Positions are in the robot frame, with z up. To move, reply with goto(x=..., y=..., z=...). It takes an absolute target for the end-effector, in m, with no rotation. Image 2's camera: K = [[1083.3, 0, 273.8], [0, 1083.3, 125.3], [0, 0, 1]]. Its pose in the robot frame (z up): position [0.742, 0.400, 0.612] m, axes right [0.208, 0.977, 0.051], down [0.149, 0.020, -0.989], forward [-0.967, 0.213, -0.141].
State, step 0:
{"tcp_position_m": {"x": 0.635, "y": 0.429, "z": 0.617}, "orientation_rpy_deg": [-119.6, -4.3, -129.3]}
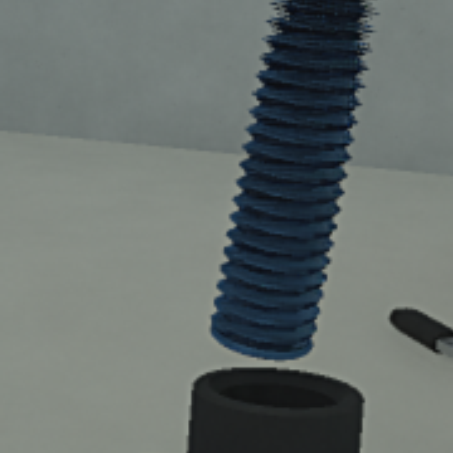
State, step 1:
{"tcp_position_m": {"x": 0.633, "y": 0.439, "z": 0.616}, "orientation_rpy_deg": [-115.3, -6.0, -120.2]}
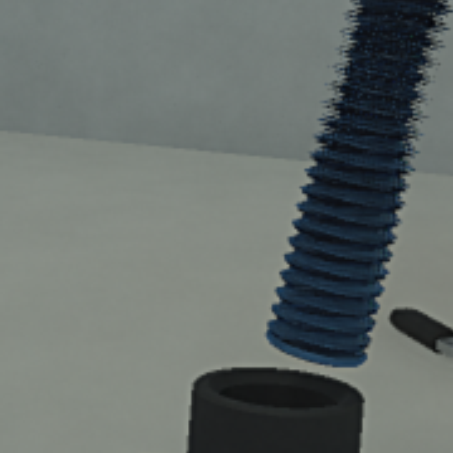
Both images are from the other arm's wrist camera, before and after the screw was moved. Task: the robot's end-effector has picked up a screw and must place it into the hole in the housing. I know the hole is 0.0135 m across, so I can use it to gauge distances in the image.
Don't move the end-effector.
goto(x=0.633, y=0.439, z=0.616)

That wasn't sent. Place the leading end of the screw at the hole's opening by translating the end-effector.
goto(x=0.631, y=0.436, z=0.611)
